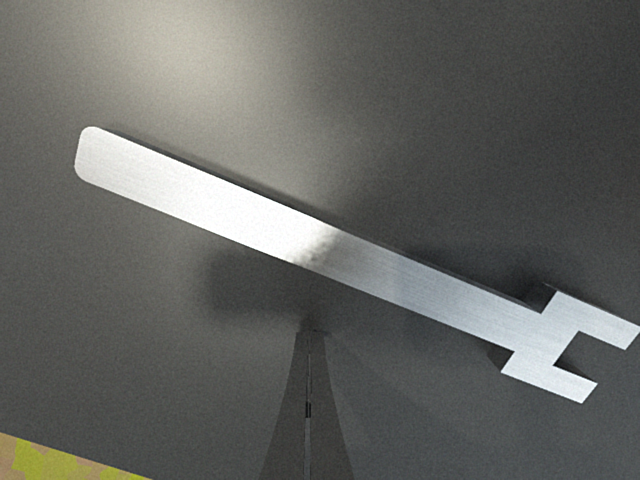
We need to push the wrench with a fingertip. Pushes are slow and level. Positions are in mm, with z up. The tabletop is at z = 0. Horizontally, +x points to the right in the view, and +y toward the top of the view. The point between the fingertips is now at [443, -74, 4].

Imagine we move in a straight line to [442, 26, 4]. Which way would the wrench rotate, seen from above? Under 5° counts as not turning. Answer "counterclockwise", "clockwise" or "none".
clockwise
